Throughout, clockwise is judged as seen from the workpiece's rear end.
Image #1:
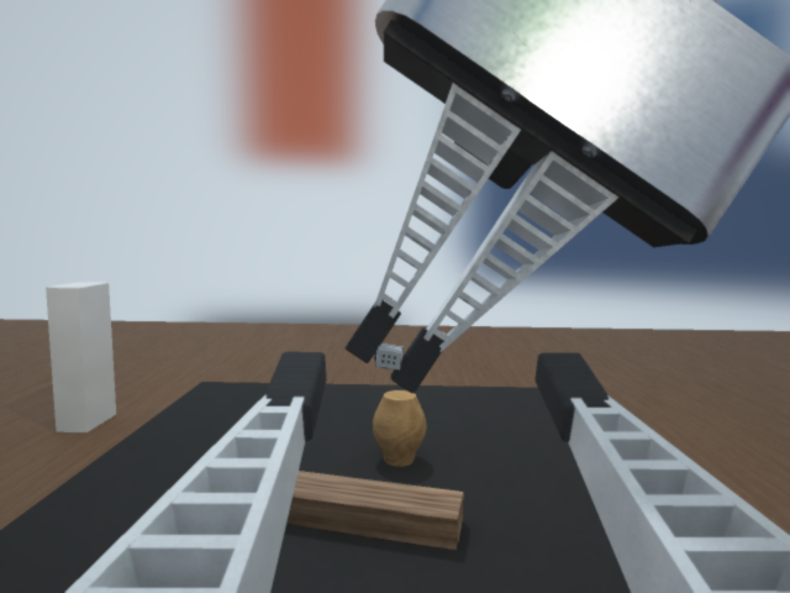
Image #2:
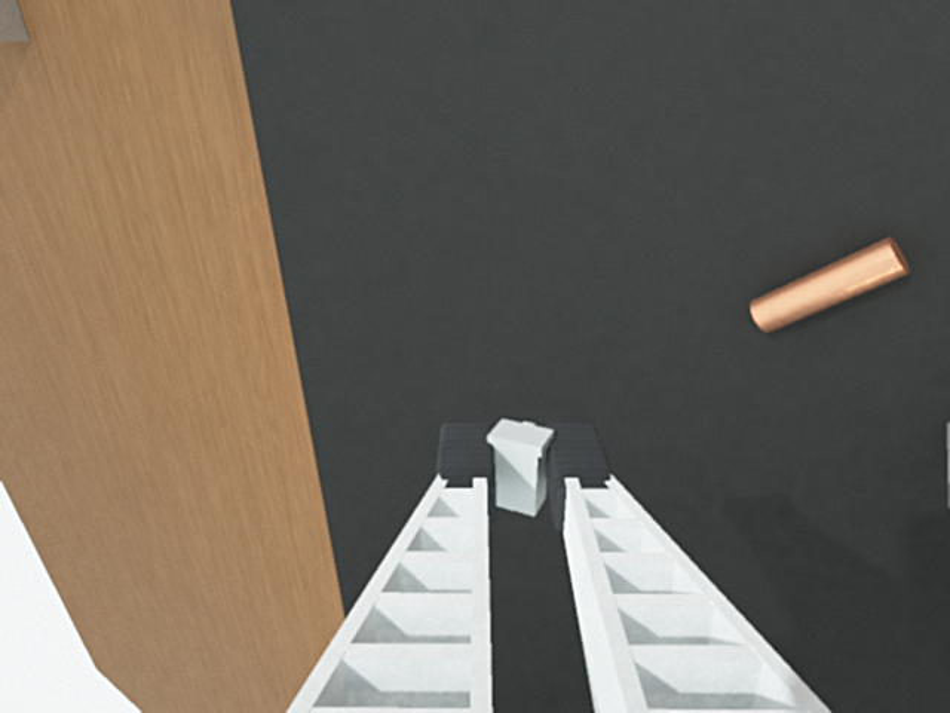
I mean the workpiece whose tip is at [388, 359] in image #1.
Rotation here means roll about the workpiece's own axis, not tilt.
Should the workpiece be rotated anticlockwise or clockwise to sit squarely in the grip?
Anticlockwise
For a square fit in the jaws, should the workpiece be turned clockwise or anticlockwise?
Anticlockwise
